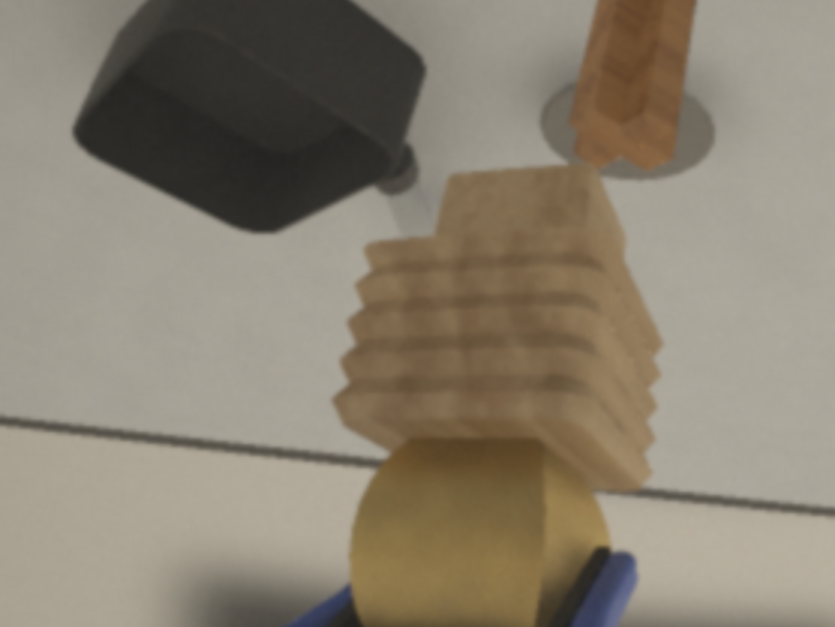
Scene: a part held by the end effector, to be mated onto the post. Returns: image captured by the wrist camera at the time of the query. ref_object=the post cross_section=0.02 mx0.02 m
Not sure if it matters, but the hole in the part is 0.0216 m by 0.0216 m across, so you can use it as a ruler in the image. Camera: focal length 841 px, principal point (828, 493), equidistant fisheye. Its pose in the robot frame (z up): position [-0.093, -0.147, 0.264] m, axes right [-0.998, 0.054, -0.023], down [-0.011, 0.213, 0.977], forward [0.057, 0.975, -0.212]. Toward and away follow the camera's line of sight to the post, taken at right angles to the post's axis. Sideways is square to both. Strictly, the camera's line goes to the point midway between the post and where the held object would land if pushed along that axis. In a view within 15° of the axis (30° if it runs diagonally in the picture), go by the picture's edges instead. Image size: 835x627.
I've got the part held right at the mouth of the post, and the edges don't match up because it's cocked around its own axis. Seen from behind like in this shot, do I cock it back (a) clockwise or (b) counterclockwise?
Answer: b
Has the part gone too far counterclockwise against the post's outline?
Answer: No
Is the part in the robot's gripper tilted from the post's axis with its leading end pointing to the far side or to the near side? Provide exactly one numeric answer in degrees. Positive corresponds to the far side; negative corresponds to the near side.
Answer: 0.0
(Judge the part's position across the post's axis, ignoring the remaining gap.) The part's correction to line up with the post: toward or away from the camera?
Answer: Away
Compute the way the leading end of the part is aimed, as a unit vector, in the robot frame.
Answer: [0.00, 0.00, -1.00]
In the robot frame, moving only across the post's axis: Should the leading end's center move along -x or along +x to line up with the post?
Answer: -x
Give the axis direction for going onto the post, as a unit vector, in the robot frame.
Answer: [0.00, 0.00, -1.00]
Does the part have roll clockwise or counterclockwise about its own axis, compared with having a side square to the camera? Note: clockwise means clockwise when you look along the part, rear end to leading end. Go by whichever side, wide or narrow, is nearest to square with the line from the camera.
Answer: counterclockwise
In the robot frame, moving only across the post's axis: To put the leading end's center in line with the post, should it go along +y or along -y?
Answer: +y
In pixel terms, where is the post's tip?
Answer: (620, 150)
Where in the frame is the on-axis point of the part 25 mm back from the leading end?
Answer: (516, 352)
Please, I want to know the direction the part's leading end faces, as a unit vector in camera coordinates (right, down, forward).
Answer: [0.02, -0.98, 0.21]
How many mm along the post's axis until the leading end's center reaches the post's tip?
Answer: 19.6 mm
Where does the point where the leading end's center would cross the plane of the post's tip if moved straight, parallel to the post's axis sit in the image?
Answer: (560, 112)
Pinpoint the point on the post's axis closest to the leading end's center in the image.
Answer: (605, 242)
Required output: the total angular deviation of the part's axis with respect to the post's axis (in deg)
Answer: 0.0
